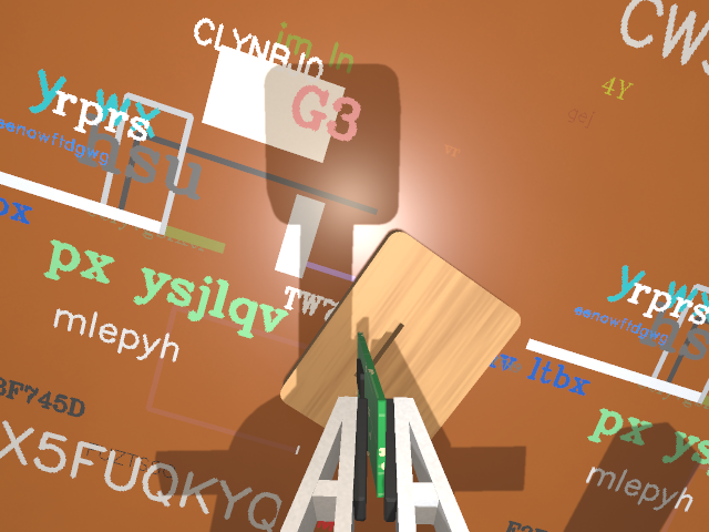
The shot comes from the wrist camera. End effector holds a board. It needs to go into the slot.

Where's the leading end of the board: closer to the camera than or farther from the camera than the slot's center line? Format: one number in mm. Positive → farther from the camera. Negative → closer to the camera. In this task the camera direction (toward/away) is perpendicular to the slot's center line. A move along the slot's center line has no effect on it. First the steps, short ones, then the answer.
Leading end at (359, 365), slot at (378, 350)
Gap along the axis ≈ 7.4 mm
Pushed straight in, it lands at (359, 356)
Its miss has a component of 2.8 px farther from the camera
Scale that way ≈ 3.03 px/mm
Offset = 2.8 / 3.03 = 0.9 mm
So: 0.9

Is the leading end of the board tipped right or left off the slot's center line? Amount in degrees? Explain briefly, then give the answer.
Leading end at (359, 365)
30 mm back along its center line: (372, 414)
If it were straight, that would be at (363, 415)
The difference has a component of 9.5 px right
At about 4.4 px/mm, that's 9.5 / 4.4 = 2.2 mm
Its tail end leans asin(2.2 / 30) = 4° that way, so its leading end points left
So: 4 degrees left

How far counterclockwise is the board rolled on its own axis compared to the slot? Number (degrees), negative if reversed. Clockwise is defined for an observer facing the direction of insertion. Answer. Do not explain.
35

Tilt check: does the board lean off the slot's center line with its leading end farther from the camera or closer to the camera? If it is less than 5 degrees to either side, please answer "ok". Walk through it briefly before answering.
If it were straight, the board would be seen about 22° from end-on
It's seen about 22° from end-on
Its tail end leans 22 - 22 = 0°
So: ok
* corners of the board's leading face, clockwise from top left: (357, 332), (362, 331), (362, 397), (357, 397)
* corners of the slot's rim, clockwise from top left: (395, 319), (404, 325), (363, 381), (353, 375)
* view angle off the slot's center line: 20 degrees
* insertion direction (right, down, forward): [-0.02, -0.17, 0.99]
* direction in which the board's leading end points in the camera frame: [-0.09, -0.16, 0.98]
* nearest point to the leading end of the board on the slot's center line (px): (380, 359)
